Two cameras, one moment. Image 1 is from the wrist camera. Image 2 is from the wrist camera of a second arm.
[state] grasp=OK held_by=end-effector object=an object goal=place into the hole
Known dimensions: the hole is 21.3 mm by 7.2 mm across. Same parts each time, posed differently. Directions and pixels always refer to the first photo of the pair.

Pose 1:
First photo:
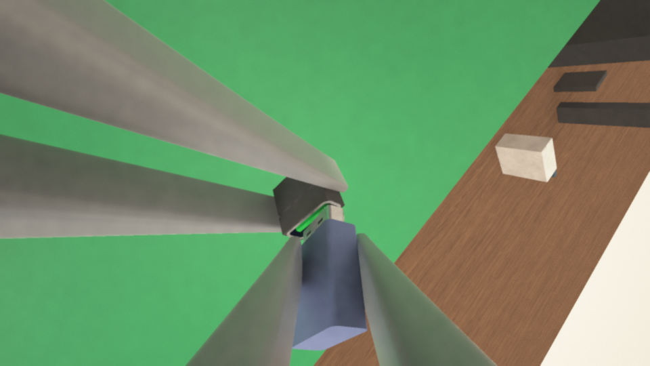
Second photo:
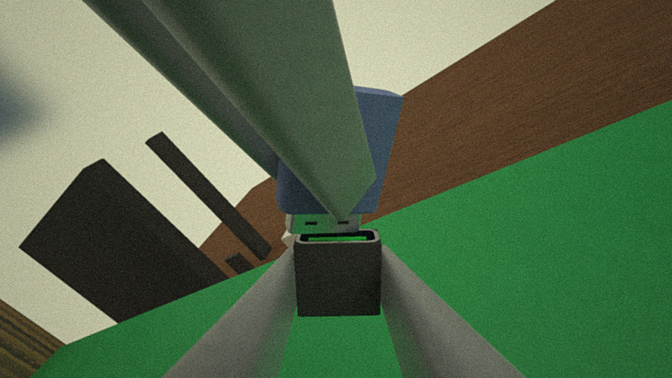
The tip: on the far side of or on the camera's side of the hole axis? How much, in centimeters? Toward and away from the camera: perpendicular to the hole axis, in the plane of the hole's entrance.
Camera's side, 0.3 cm

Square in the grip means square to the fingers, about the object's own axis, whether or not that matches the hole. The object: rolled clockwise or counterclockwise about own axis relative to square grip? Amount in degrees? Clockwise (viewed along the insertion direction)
Clockwise, 29 degrees

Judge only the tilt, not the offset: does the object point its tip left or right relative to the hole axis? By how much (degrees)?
Right, 14 degrees
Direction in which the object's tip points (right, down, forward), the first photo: [-0.04, -0.77, 0.63]

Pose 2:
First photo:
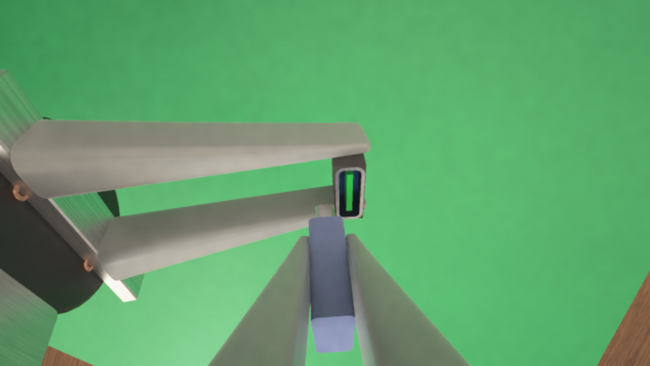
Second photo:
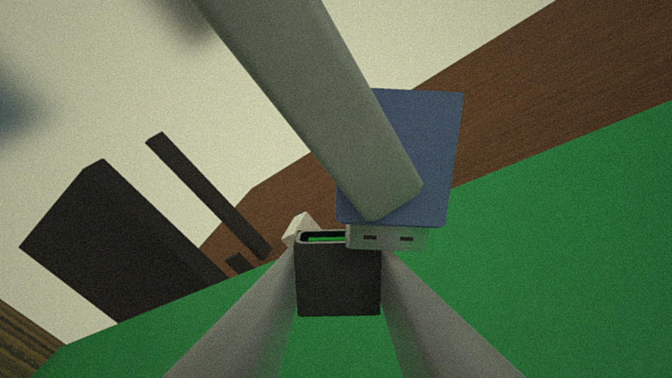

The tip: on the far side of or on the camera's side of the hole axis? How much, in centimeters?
Far side, 1.2 cm

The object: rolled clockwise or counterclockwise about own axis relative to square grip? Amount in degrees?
0 degrees

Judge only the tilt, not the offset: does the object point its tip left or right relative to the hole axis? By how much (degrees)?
Left, 1 degree

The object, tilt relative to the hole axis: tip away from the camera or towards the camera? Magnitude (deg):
Towards, 4 degrees
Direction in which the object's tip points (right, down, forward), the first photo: [-0.06, -0.70, 0.71]

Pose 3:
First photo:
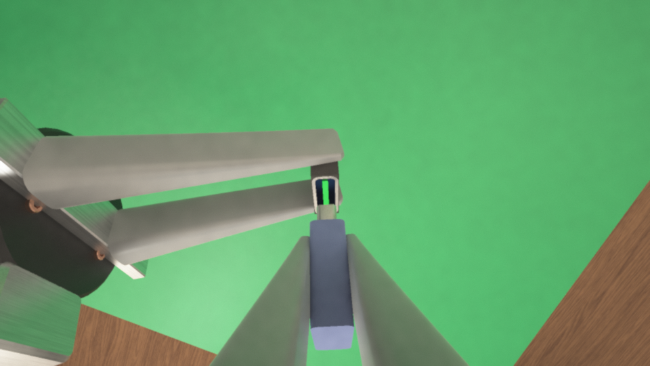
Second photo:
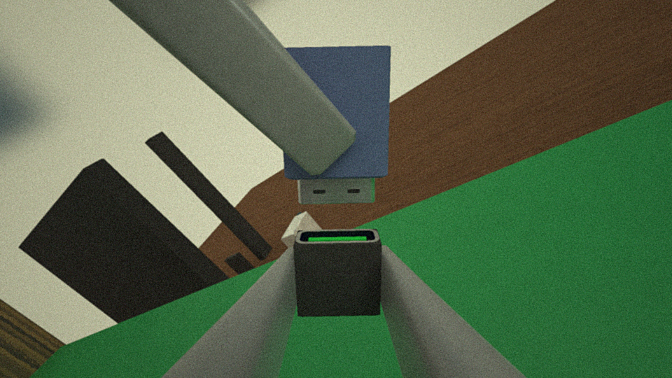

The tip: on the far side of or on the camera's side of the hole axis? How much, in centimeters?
0.0 cm

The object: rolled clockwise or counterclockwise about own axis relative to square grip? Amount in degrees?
0 degrees

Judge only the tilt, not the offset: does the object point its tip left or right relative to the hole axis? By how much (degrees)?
0 degrees

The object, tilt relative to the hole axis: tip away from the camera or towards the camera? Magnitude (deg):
0 degrees
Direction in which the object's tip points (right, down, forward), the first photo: [-0.04, -0.77, 0.63]

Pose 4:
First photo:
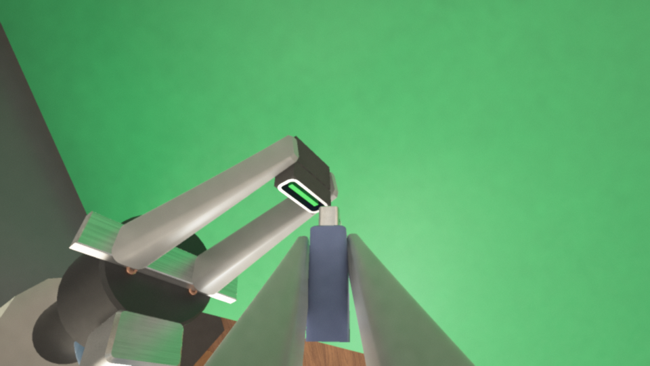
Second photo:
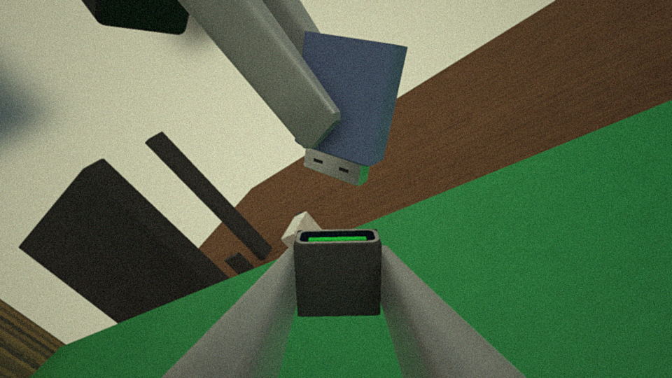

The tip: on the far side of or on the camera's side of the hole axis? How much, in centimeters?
Camera's side, 0.8 cm

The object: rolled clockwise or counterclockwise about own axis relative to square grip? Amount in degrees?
Counterclockwise, 4 degrees

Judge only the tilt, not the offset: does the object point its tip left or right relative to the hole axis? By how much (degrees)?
Right, 2 degrees

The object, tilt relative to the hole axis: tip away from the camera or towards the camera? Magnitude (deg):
Towards, 13 degrees
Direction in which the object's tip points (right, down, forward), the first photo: [0.02, -0.89, 0.46]

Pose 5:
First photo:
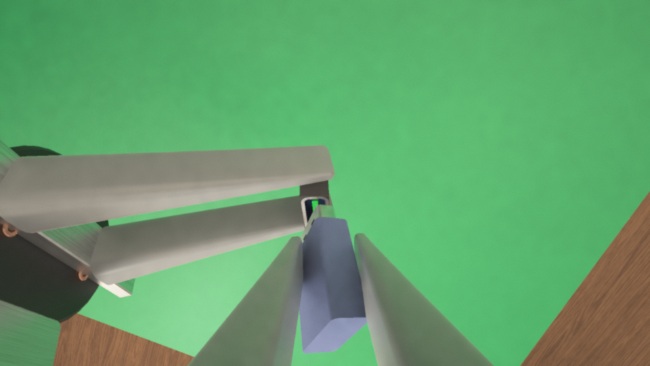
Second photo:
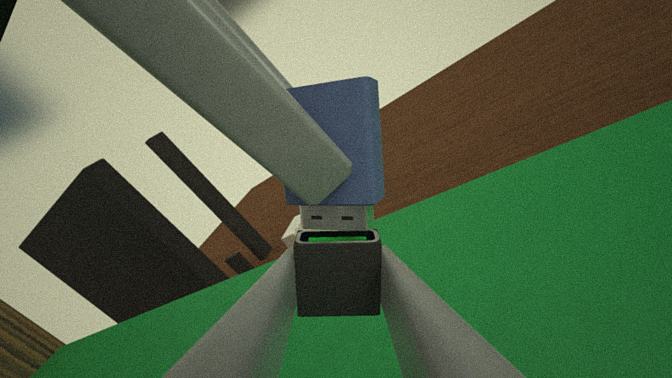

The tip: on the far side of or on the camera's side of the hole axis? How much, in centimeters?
0.0 cm

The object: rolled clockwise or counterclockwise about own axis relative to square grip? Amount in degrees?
Clockwise, 22 degrees

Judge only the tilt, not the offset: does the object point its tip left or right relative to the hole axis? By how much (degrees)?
Left, 6 degrees

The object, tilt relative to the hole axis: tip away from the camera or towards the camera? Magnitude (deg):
Away, 4 degrees
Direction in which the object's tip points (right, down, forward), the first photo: [-0.14, -0.72, 0.68]

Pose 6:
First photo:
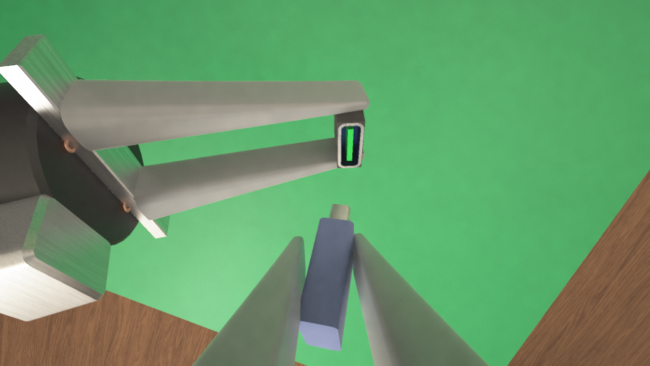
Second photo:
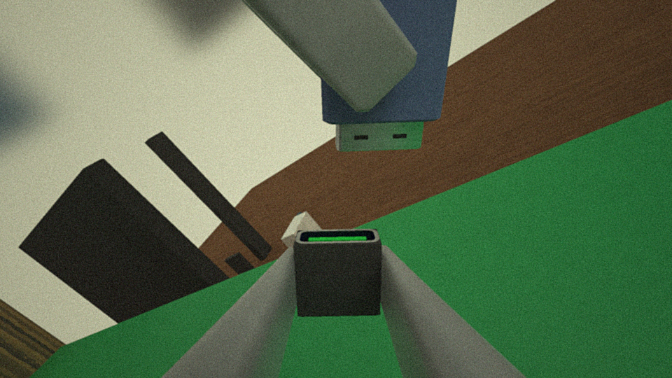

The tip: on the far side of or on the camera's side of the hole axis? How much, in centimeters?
Far side, 1.0 cm

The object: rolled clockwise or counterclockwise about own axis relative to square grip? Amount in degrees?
Counterclockwise, 2 degrees

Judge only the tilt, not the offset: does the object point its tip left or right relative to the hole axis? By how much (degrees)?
Right, 13 degrees
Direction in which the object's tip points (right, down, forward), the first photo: [0.19, -0.76, 0.62]
